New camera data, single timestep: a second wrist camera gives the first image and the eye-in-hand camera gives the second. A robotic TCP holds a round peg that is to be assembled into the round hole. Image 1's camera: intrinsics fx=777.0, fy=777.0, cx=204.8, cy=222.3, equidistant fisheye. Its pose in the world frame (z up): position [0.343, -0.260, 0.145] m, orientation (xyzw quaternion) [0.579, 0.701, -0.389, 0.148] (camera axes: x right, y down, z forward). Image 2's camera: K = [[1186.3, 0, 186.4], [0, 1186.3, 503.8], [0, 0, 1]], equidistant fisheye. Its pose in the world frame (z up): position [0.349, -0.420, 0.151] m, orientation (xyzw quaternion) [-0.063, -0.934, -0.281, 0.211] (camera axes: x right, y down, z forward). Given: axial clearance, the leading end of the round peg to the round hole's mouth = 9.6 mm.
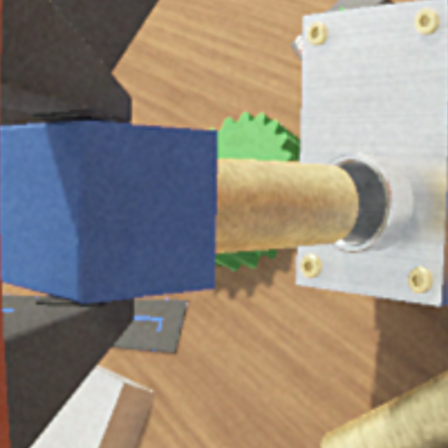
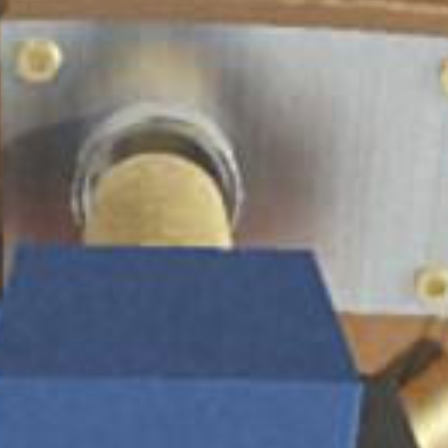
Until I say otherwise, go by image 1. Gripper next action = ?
It's lined up and straight, so slide it straight in.
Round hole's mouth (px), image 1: [350, 203]
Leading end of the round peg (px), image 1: [325, 204]
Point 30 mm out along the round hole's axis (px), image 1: [265, 203]
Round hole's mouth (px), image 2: [157, 198]
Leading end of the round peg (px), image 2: [155, 219]
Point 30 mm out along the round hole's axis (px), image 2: [160, 275]
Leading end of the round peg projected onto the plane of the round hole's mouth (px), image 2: [154, 197]
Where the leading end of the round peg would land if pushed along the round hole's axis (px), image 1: [350, 204]
